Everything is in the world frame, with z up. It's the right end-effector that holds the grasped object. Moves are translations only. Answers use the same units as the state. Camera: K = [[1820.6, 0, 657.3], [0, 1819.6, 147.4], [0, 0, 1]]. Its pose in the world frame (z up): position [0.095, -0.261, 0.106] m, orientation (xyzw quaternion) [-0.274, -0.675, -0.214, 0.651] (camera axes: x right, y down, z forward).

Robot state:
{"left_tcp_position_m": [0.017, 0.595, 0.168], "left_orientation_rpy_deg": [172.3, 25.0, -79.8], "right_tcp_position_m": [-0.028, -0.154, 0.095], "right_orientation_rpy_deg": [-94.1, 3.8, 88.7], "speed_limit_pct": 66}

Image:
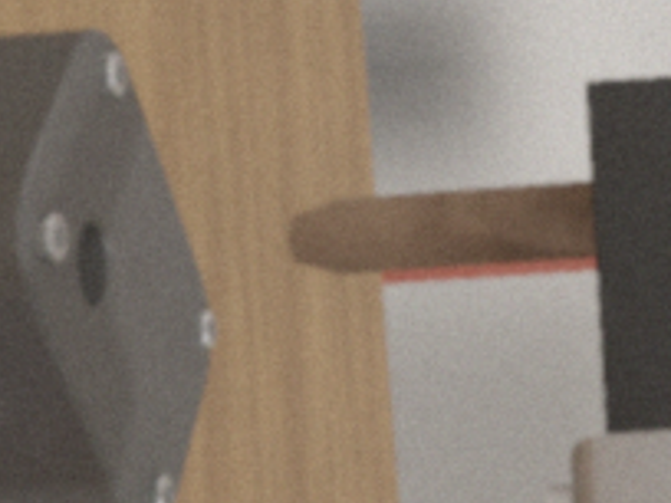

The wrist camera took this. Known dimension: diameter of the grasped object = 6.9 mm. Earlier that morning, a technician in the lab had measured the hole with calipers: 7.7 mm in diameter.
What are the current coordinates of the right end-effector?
[-0.028, -0.154, 0.095]
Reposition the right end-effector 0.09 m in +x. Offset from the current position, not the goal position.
[0.090, 0.000, 0.000]
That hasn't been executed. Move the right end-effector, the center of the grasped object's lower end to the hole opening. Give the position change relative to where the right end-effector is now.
[0.003, -0.001, -0.018]
